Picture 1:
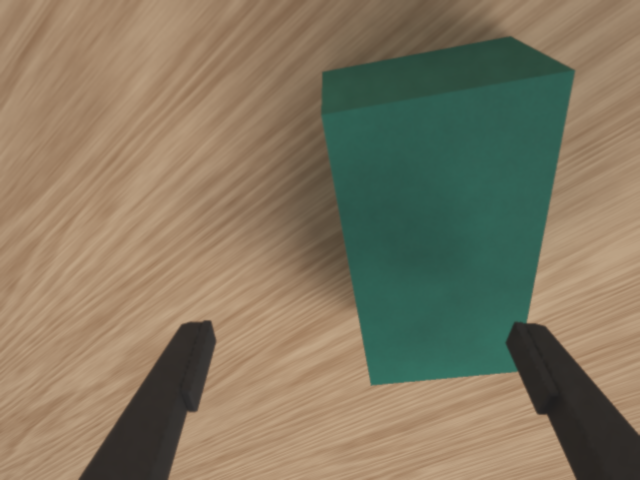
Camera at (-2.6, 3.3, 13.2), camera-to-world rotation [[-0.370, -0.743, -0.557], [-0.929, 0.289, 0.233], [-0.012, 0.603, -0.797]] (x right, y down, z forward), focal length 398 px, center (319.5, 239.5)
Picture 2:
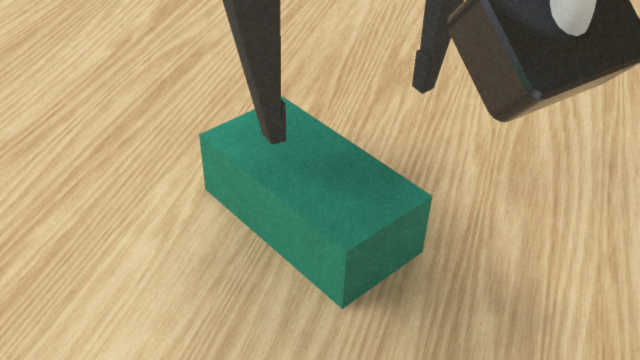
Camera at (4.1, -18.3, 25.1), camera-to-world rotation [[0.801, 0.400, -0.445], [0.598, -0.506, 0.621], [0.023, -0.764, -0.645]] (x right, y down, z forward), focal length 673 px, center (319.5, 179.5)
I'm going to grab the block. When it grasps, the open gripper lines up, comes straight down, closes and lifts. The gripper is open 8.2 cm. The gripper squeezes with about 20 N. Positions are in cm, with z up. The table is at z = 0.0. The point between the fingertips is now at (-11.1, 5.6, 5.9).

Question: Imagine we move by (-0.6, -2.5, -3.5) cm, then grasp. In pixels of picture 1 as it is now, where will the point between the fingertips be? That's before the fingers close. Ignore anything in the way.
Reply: (429, 244)

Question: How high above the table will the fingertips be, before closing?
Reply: 2.3 cm

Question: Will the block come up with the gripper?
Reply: Yes.
